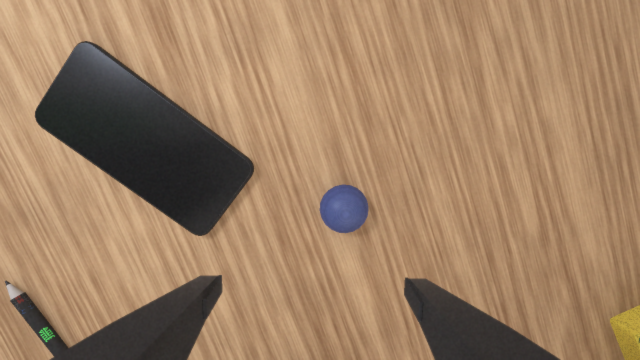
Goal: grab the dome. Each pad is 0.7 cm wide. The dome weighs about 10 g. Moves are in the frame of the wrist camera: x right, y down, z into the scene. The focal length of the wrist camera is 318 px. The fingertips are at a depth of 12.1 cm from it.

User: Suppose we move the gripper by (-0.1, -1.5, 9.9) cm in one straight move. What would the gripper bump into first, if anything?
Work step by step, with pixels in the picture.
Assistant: Path of the gripper's tip: (313, 284) to (314, 215)
Height above the table: 14.2 cm to 4.2 cm
Nothing is in the way.
Answer: Nothing

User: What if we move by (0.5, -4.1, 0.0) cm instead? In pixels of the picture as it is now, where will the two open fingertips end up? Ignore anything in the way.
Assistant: (235, 174) and (417, 178)

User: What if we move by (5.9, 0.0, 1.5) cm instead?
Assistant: (372, 271) and (533, 274)
